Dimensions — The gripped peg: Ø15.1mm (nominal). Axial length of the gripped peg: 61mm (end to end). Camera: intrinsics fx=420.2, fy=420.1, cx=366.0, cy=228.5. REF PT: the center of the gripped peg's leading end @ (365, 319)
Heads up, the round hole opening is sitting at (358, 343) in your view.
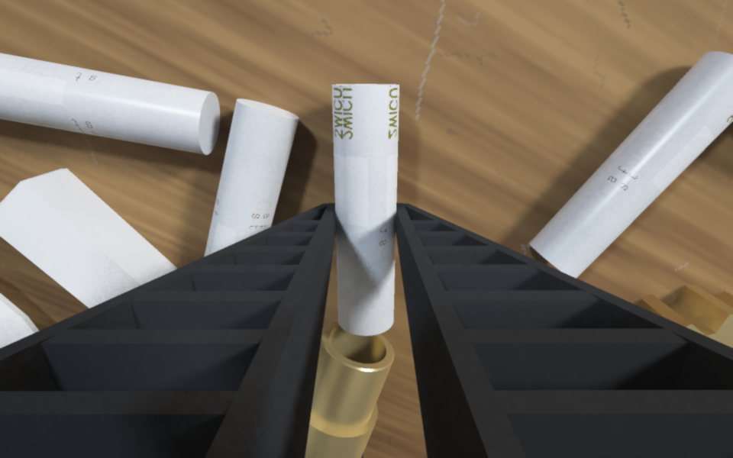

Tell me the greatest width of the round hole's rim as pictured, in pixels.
60
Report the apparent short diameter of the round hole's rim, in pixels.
34
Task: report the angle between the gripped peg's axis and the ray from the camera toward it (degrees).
58
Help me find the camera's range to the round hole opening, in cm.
12.2 cm
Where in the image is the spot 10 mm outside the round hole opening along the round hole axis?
(369, 313)
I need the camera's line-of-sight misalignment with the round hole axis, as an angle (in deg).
56
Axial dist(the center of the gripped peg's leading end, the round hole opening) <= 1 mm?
No
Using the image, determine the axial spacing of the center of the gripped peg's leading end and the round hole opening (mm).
7.9
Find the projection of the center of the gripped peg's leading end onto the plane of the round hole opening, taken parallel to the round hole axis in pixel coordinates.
(357, 343)
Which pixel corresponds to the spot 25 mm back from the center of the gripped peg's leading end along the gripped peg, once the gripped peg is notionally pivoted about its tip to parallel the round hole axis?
(395, 238)
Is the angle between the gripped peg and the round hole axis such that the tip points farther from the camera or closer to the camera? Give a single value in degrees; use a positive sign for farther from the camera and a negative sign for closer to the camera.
+4
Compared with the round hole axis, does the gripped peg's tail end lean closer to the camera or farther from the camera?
Closer
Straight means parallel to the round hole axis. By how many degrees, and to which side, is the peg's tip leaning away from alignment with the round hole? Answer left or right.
17 degrees, right
